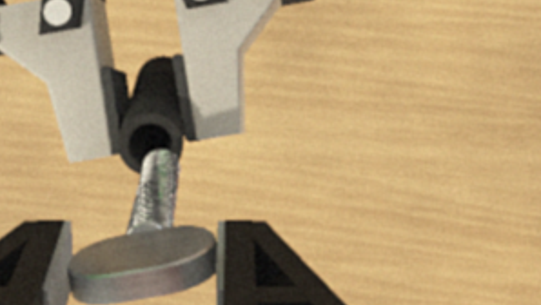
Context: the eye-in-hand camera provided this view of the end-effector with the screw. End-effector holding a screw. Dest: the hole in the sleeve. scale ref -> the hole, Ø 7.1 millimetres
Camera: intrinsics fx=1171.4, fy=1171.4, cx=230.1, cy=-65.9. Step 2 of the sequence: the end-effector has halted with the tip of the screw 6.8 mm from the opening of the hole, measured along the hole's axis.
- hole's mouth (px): (150, 145)
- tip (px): (161, 167)
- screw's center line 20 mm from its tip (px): (153, 211)
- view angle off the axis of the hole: 19.3°
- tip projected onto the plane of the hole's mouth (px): (164, 152)
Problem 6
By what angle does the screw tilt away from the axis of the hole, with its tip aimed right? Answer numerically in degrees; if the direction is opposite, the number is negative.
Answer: 0.5
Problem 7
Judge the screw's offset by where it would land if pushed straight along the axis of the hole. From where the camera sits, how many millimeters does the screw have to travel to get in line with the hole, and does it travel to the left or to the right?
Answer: 2.4 mm, to the left
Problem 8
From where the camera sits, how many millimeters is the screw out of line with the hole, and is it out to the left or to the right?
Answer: 2.4 mm, to the right
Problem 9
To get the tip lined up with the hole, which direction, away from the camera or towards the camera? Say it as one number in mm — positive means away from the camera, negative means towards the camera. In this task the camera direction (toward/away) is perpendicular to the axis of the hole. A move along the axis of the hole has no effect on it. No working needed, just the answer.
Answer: -0.8
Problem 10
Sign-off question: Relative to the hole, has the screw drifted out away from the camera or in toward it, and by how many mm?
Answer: Out away from the camera, 0.8 mm
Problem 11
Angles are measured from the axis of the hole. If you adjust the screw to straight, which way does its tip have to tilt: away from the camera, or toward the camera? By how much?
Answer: Toward the camera, 2.2 degrees
